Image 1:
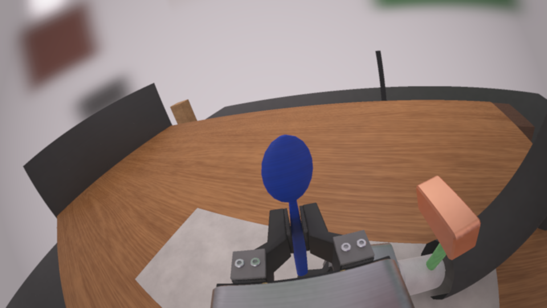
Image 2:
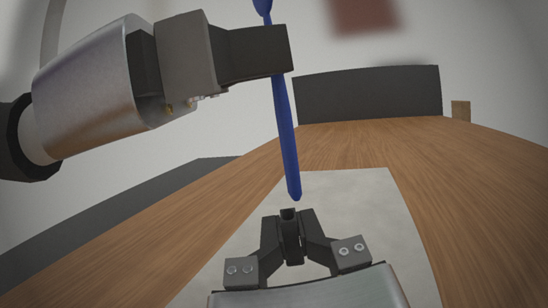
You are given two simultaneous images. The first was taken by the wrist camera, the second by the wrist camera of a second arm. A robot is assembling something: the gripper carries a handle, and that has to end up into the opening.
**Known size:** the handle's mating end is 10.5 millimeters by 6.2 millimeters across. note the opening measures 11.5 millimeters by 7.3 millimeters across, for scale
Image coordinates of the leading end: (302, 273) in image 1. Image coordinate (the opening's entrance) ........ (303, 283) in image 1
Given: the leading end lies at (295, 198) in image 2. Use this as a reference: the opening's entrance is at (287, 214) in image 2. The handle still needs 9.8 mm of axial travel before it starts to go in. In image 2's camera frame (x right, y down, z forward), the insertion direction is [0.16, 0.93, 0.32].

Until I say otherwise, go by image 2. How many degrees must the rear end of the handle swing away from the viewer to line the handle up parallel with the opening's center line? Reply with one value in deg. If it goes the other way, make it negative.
0
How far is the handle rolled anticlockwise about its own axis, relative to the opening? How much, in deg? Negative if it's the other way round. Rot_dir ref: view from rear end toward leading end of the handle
24
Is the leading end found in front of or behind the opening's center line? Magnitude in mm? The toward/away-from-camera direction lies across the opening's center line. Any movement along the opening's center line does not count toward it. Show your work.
Image 2: leading end at (295, 198), opening at (287, 214)
Image 1: leading end at (302, 273), opening at (303, 283)
Let g be the gap along the axis, d the offset away from image 2's camera, and s the offset to the right in image 2
s ≈ 5.9 mm
In image 2 it looks 8.2 mm out along the axis: 0.81 g + 0.59 d - 0.02 s = 8.2
In image 1 it looks 0.3 mm across the axis (right is positive): -0.99 d + 0.16 s = 0.3
Solving: g = 9.8 mm, d = 0.7 mm
Answer: Behind, 0.7 mm
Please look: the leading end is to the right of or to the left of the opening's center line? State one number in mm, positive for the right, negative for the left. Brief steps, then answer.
Leading end at (295, 198), opening at (287, 214)
Gap along the axis ≈ 9.8 mm
Pushed straight in, it lands at (297, 212)
Its miss has a component of 9.9 px to the right
Scale that way ≈ 1.68 px/mm
Offset = 9.9 / 1.68 = 5.9 mm
Answer: 5.9
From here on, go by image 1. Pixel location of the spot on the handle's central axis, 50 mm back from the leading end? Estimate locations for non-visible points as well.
(299, 246)
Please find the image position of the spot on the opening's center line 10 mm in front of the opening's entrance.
(303, 279)
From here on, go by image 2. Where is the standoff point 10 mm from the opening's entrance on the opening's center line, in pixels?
(285, 200)
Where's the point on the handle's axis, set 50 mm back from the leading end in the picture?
(282, 111)
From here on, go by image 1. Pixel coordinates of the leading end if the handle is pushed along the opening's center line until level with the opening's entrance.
(303, 277)
